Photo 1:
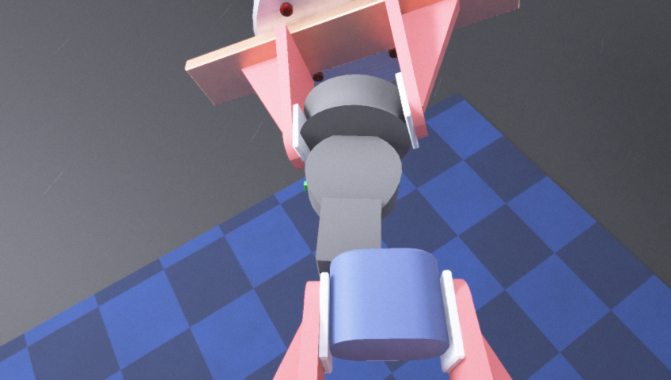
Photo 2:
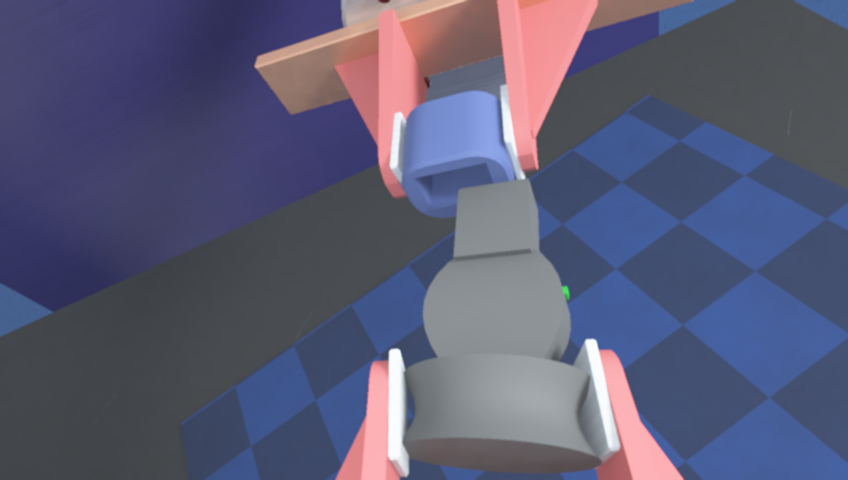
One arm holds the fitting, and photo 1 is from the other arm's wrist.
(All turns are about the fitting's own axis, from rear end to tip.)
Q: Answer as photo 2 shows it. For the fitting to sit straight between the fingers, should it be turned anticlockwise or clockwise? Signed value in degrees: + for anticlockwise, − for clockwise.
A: -17
